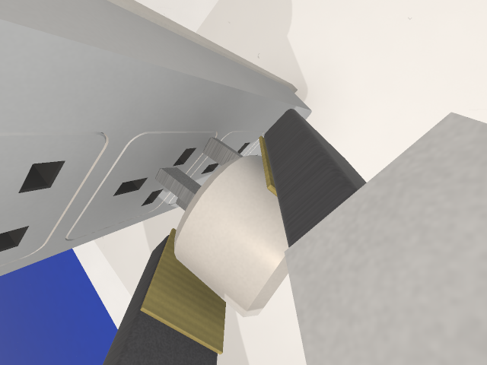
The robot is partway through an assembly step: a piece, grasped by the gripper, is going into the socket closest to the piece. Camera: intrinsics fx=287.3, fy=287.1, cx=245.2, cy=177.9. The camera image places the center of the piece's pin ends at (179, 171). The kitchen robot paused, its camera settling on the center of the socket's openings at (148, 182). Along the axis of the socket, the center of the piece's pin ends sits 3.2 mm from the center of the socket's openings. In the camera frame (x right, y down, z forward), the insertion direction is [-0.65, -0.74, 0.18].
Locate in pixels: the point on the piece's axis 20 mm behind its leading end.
(225, 206)
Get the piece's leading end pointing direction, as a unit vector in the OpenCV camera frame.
[-0.78, -0.55, 0.28]
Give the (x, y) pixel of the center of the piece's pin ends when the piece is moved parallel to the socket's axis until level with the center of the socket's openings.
(173, 164)
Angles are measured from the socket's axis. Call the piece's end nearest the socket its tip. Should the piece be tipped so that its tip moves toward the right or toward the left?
Its tip should move toward the right.
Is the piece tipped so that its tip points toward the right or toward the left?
Its tip points toward the left.
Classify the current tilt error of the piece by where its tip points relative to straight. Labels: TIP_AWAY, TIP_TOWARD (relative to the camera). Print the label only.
TIP_AWAY
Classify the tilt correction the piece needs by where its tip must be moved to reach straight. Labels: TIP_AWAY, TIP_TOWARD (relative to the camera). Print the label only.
TIP_TOWARD
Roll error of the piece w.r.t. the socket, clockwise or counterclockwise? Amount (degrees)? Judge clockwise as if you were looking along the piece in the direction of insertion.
6 degrees clockwise
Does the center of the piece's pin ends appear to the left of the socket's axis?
No
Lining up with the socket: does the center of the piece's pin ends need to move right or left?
Left
